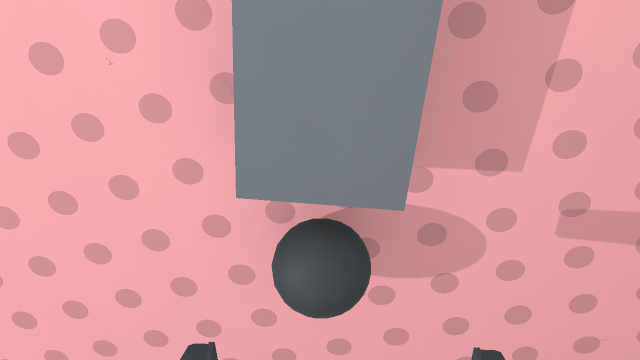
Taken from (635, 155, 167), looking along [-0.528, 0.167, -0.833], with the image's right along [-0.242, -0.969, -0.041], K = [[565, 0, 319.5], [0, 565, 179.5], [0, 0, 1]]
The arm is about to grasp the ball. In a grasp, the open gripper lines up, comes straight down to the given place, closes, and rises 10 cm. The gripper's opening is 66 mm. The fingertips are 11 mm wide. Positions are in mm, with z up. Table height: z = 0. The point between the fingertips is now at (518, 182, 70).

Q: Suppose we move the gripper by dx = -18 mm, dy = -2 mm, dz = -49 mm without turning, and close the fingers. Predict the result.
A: It's held firmly, and lifts cleanly.

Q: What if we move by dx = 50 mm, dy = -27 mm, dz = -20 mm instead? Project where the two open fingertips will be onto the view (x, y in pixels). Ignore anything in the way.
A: (270, 135) and (552, 137)
